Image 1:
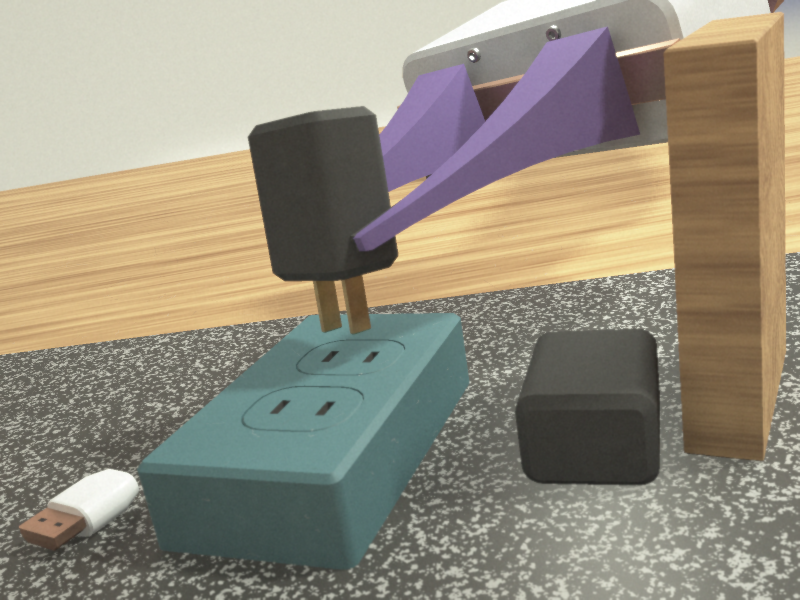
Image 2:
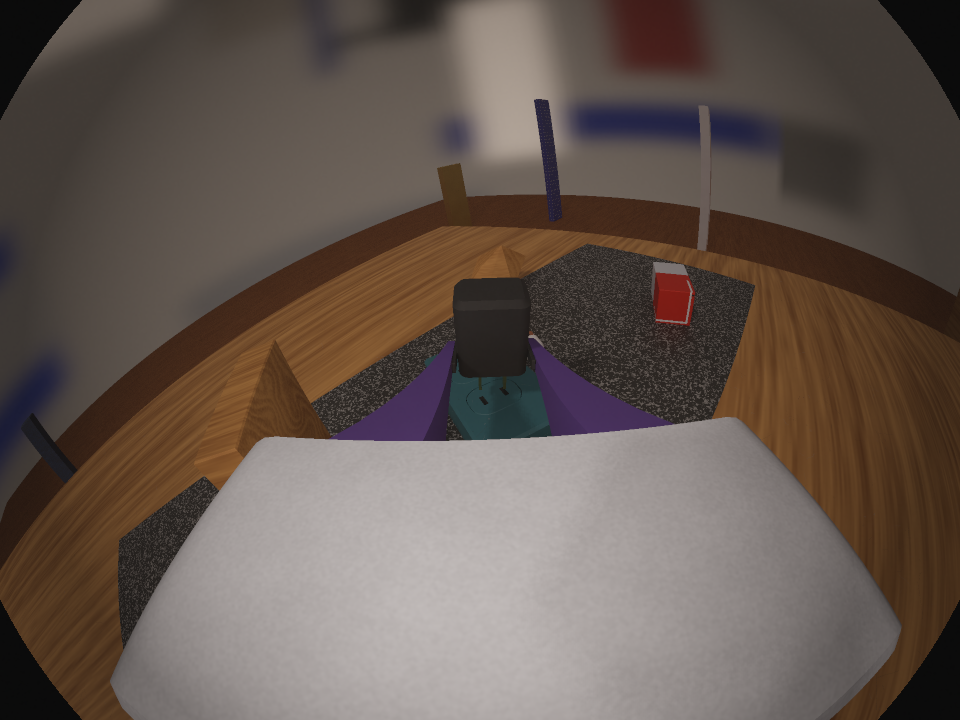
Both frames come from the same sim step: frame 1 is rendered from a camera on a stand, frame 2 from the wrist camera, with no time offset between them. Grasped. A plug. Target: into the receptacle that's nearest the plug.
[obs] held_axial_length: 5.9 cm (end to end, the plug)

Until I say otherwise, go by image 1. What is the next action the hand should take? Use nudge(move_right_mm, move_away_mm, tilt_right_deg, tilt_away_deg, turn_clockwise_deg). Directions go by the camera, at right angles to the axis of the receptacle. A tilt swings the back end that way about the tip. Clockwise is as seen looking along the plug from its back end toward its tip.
nudge(-0.2, -0.3, -1, -10, -25)
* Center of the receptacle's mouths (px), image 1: (350, 356)
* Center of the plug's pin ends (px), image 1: (346, 331)
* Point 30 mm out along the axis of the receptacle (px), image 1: (331, 254)
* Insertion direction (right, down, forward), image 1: [0.15, 0.93, 0.33]
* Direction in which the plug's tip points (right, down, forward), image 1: [0.16, 0.97, 0.16]
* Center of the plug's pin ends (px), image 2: (492, 385)
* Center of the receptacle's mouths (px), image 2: (494, 395)
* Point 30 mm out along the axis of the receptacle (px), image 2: (485, 351)
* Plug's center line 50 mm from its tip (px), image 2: (491, 306)
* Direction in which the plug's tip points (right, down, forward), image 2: [0.03, 0.74, 0.68]
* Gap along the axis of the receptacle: 7.6 mm
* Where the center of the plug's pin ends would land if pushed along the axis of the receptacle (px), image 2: (494, 396)
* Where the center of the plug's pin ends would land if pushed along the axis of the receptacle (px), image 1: (351, 356)
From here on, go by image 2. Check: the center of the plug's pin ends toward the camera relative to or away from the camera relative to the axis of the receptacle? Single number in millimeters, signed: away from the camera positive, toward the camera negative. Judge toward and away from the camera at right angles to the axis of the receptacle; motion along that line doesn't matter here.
-0.3
